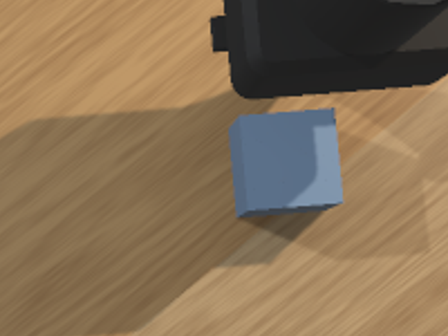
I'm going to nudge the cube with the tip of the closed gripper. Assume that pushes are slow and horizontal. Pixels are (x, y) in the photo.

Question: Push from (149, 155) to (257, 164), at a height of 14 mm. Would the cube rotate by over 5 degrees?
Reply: No
